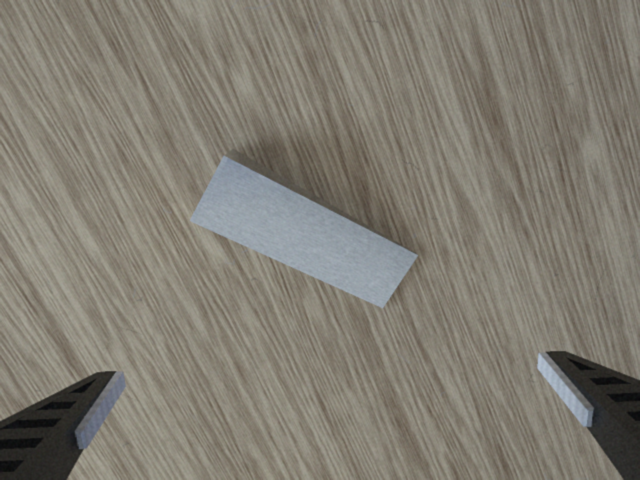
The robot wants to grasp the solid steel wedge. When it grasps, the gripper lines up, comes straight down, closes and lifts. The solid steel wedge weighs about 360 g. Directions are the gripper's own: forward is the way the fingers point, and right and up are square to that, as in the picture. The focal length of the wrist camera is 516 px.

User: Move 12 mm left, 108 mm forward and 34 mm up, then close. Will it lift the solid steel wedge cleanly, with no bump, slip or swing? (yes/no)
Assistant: no

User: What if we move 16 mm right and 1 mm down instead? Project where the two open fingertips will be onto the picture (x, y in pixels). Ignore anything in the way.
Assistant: (187, 377) and (599, 358)

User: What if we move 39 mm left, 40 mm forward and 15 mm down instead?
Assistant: (59, 358) and (371, 344)

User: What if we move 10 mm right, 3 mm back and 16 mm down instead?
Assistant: (168, 434) and (575, 416)

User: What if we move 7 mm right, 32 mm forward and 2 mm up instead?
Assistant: (181, 316) and (518, 301)
